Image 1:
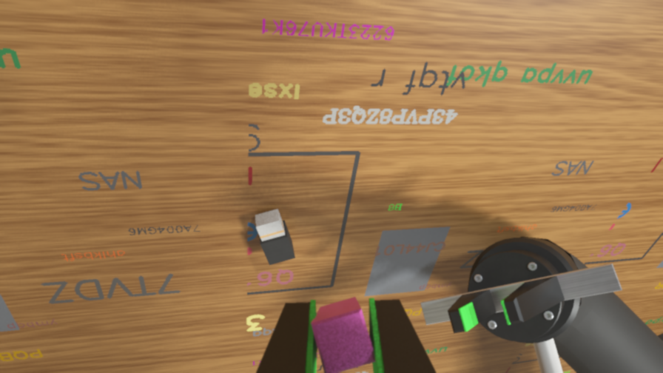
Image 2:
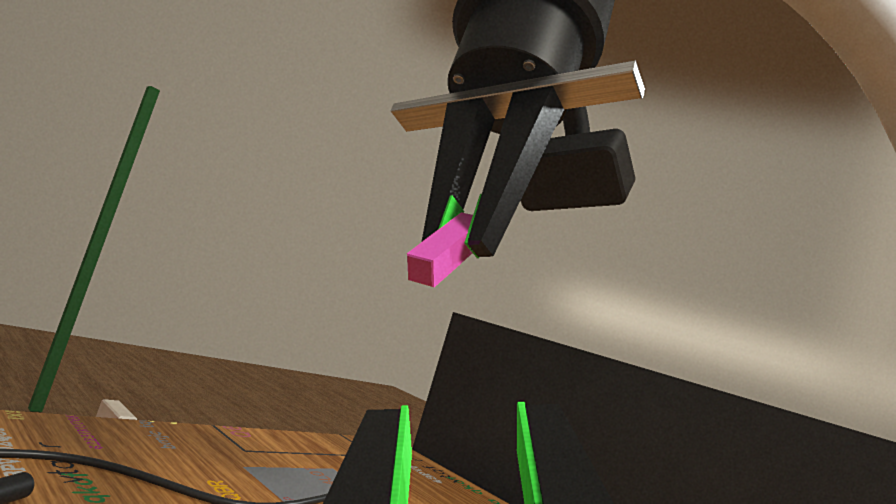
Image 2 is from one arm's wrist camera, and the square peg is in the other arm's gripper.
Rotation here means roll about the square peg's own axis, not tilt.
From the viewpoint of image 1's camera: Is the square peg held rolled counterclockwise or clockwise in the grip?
Counterclockwise
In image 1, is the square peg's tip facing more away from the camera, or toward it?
Away
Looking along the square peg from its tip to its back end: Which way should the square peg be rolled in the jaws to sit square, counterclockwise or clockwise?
Counterclockwise
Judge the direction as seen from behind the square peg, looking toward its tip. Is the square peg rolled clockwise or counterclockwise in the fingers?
Counterclockwise
